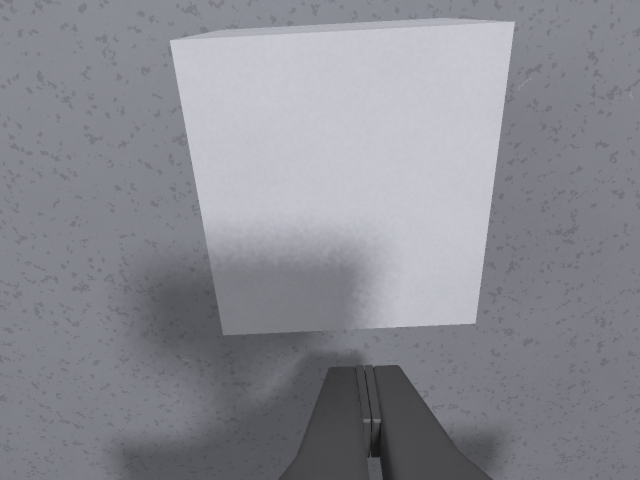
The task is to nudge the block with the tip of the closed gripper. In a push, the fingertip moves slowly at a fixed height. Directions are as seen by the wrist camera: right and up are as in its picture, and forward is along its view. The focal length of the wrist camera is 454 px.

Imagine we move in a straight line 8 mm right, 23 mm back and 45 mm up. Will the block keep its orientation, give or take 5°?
No.

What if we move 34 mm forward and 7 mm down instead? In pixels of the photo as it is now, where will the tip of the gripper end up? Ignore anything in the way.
(353, 370)

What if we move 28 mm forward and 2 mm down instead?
(356, 360)

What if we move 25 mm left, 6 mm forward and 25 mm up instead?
(270, 283)

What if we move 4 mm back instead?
(364, 388)
